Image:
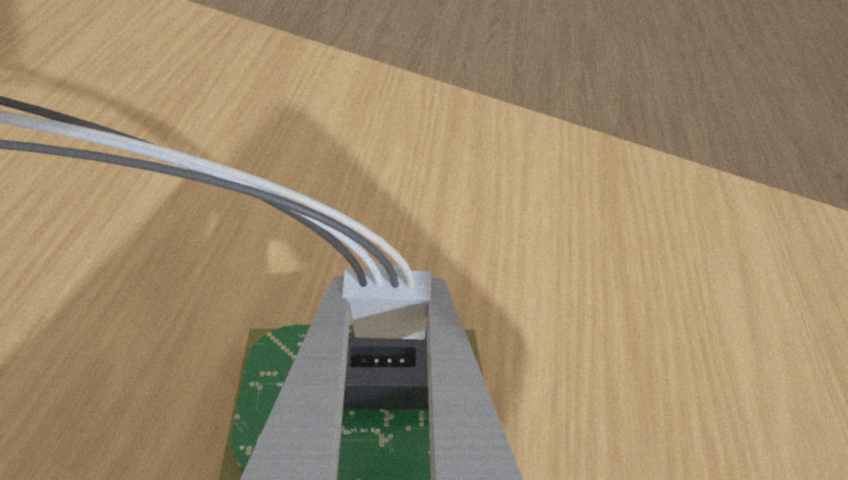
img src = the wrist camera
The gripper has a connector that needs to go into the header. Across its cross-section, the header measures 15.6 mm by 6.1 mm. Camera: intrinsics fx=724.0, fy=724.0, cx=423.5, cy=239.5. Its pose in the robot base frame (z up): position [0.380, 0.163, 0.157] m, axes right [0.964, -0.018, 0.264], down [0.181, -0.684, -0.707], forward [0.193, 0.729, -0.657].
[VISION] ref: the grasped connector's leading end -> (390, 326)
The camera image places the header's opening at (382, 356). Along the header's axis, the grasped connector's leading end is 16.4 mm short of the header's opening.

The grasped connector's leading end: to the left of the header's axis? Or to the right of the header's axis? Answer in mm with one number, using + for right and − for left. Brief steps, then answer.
Leading end at (390, 326), header at (382, 356)
Gap along the axis ≈ 16.4 mm
Pushed straight in, it lands at (390, 372)
Its miss has a component of 7.4 px right
Scale that way ≈ 4.29 px/mm
Offset = 7.4 / 4.29 = 1.7 mm
Final answer: 1.7
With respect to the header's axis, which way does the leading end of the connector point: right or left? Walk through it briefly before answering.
Leading end at (390, 326)
20 mm back along its center line: (387, 288)
If it were straight, that would be at (390, 260)
The difference has a component of 3.1 px left
At about 5.16 px/mm, that's 3.1 / 5.16 = 0.6 mm
Its tail end leans asin(0.6 / 20) = 2° that way, so its leading end points right
Final answer: right
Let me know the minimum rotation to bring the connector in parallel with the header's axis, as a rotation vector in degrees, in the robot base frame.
[-18, 1, -4]
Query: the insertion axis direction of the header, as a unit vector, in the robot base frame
[0.23, 0.00, -0.97]
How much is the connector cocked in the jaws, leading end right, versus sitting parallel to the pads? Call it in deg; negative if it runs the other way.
1
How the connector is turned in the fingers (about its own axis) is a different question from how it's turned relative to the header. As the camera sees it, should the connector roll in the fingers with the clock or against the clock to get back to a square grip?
against the clock
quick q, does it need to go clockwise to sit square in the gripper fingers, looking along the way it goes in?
no
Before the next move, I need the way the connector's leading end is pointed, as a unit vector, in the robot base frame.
[0.24, 0.32, -0.92]
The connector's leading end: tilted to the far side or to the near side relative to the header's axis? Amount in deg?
18° to the far side
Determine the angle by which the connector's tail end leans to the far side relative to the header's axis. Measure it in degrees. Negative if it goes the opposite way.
-18
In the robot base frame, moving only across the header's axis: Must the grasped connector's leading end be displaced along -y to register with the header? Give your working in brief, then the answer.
Move right ≈ -1.7 mm, along [0.97, 0.03, 0.23]
Move to the far side ≈ 4.6 mm, along [-0.03, 1.00, -0.01]
y: -1.7 × 0.03 + 4.6 × 1.0 = 4.5 mm
Final answer: no
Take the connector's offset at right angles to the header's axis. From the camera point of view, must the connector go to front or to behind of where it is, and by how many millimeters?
To behind, 4.6 mm
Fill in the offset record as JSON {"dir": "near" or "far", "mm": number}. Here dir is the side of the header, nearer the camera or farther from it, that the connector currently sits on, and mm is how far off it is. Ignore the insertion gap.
{"dir": "near", "mm": 4.6}
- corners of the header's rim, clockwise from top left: (350, 346), (415, 346), (416, 367), (349, 367)
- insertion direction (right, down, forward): [-0.03, 0.73, 0.68]
